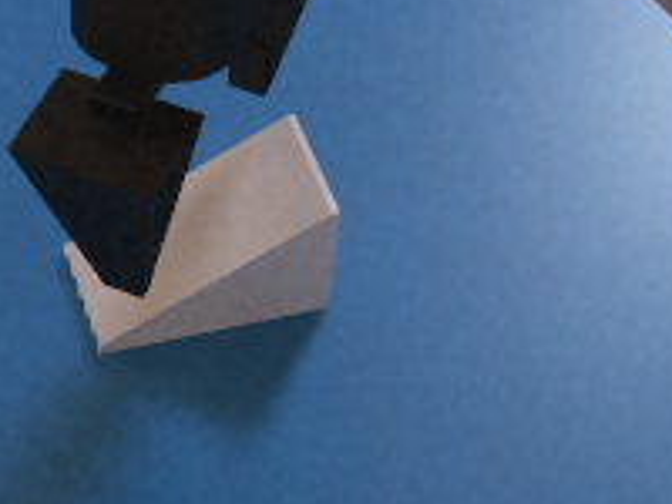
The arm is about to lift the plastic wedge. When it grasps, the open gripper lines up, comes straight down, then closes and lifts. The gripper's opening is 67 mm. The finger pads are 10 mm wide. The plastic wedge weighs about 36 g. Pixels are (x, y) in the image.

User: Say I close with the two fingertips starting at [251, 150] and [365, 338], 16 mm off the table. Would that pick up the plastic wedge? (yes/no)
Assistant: yes
